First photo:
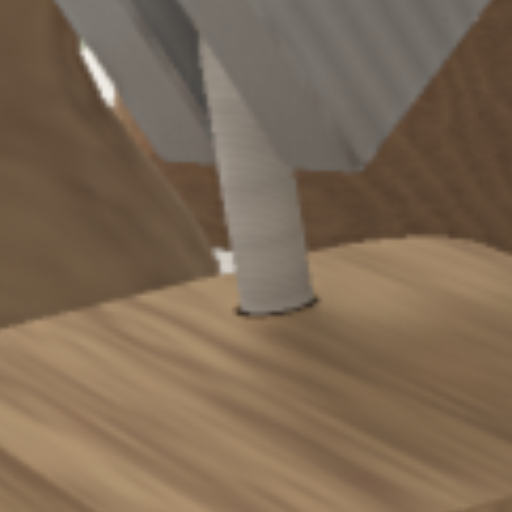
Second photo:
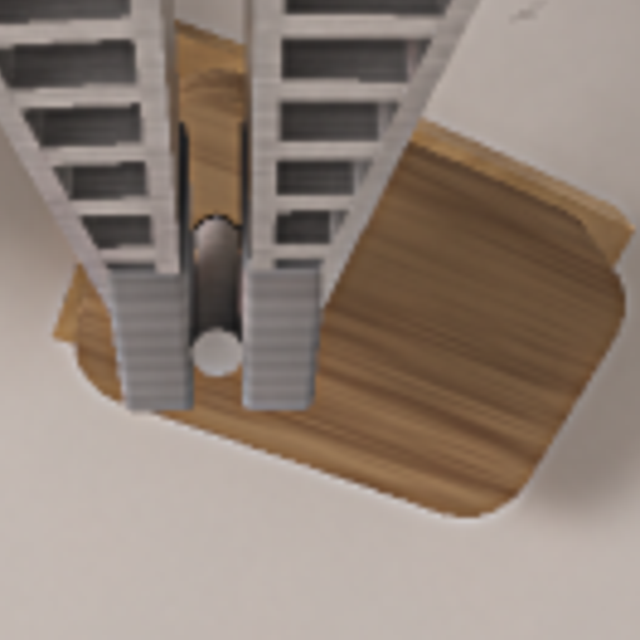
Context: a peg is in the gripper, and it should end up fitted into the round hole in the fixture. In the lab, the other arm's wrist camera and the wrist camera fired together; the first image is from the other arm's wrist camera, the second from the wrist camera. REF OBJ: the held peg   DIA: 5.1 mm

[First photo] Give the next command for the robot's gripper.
It's lined up and straight, so guide it straight in.
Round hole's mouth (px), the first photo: [277, 304]
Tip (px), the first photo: [277, 302]
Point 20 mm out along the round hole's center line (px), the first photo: [231, 20]
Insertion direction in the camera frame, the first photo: [0.16, 0.98, 0.12]
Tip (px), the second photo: [217, 237]
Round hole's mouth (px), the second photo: [216, 237]
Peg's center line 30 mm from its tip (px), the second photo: [217, 350]
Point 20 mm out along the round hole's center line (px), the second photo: [216, 307]
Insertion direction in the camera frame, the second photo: [0.00, -0.62, 0.79]
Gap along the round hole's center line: 0.2 mm
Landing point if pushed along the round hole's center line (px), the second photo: [217, 237]
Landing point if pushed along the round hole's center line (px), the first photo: [277, 304]
